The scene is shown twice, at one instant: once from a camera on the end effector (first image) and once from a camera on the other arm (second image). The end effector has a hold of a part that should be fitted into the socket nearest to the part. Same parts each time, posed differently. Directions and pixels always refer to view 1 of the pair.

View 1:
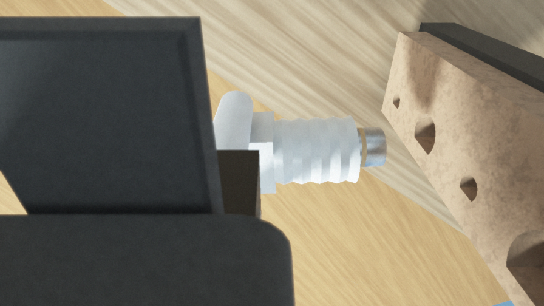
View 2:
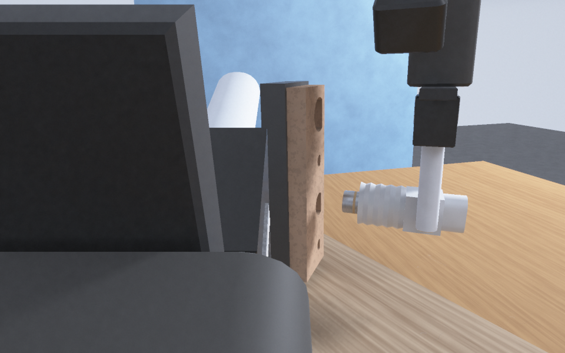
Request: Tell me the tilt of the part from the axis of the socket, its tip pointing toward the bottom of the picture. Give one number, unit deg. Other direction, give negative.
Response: -2
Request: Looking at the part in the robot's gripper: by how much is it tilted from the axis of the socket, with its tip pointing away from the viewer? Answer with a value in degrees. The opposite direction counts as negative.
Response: -3
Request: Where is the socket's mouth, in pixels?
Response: [424, 135]
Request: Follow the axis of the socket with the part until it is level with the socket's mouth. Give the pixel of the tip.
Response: [423, 147]
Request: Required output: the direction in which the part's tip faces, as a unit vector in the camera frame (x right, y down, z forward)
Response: [1.00, -0.03, -0.06]
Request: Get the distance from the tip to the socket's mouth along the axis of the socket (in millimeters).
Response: 18 mm

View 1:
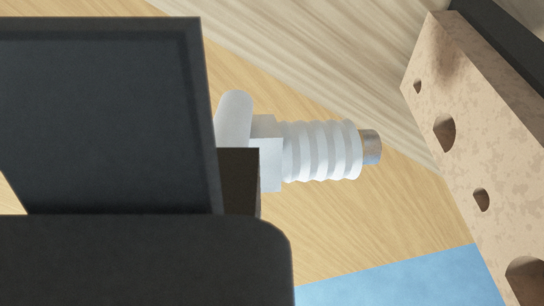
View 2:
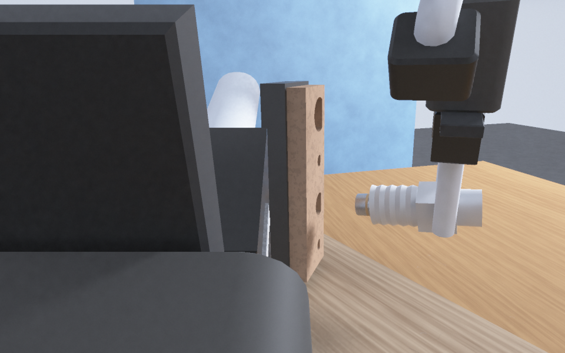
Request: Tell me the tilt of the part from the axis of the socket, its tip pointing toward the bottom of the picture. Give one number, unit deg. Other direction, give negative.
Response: -2
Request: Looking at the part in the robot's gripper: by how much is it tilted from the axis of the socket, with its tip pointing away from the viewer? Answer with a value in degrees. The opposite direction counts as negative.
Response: 7
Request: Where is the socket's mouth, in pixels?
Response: [443, 132]
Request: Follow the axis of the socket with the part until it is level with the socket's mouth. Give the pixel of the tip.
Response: [434, 146]
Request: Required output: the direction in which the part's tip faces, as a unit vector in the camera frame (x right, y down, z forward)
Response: [0.99, -0.04, 0.13]
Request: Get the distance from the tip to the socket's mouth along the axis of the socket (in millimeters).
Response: 28 mm

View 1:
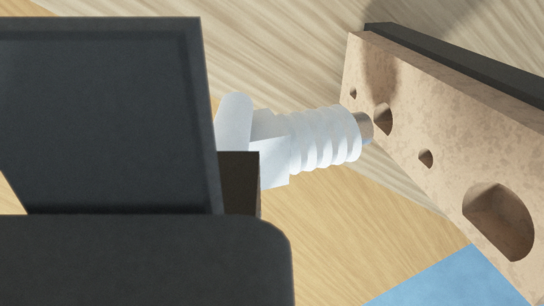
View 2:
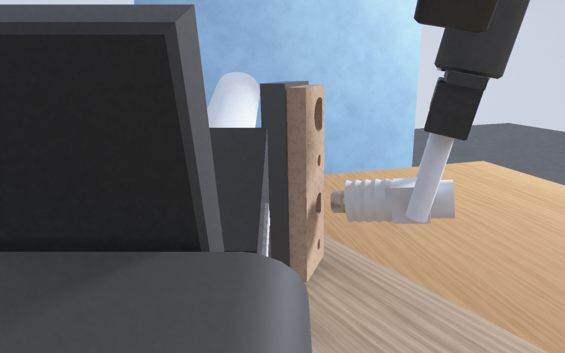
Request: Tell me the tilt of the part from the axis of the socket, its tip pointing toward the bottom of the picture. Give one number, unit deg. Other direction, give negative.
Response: -4
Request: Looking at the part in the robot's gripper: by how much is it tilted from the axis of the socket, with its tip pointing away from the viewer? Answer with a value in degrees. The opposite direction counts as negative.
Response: 7
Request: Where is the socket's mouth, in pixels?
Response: [382, 119]
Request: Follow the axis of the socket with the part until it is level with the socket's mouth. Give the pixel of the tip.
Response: [383, 126]
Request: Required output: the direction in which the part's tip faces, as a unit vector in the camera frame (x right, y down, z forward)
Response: [0.94, -0.19, 0.28]
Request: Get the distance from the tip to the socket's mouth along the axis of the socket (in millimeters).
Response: 10 mm
